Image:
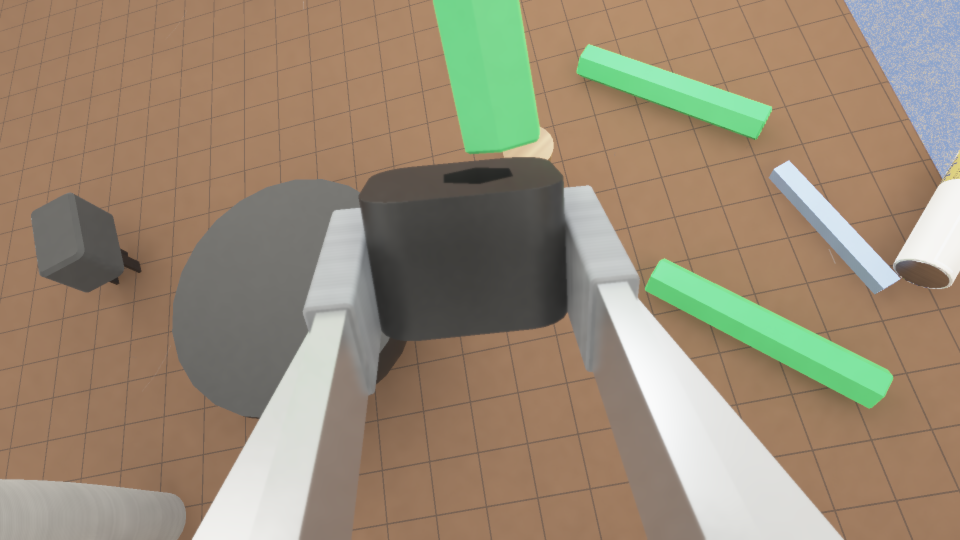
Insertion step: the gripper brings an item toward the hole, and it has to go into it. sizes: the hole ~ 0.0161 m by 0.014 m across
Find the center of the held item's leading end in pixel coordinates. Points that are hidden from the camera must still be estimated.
(504, 144)

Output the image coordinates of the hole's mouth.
(477, 175)

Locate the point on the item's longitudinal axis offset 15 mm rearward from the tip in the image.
(488, 61)

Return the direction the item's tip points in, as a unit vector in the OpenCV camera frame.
[0.20, 0.91, 0.37]

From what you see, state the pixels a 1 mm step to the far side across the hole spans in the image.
1.0

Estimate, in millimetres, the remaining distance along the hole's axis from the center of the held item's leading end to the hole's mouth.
7 mm

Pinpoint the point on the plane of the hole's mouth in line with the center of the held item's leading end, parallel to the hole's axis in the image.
(506, 180)

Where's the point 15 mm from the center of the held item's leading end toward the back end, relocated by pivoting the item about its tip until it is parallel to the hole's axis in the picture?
(498, 59)

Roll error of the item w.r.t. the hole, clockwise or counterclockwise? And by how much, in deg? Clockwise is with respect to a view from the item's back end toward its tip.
10° clockwise

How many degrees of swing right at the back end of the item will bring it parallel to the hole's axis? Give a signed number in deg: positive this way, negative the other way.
7

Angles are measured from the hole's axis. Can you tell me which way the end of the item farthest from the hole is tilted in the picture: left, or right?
Left

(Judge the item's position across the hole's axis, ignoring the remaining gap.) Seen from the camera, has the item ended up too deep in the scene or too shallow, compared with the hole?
Too shallow

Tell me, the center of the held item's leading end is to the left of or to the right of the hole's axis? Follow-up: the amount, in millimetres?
6 mm right
